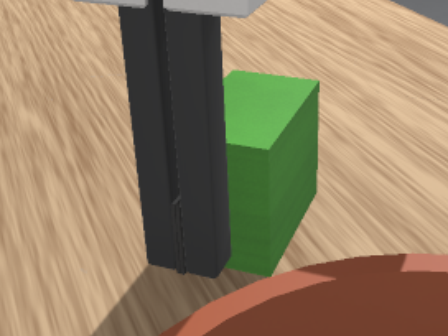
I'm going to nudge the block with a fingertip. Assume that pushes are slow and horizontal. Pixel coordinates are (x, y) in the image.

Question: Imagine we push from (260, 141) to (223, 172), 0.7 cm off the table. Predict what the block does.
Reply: It slides, and turns counterclockwise by about 10° (seen from above).
